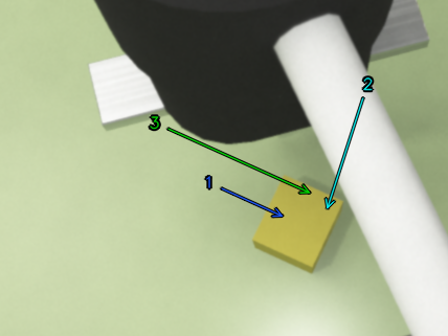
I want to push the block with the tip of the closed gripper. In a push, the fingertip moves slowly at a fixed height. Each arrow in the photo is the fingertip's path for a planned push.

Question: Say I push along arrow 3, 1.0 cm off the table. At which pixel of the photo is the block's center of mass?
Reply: (298, 225)

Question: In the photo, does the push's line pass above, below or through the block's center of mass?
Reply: Above it

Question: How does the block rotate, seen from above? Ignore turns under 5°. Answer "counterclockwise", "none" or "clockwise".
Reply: clockwise
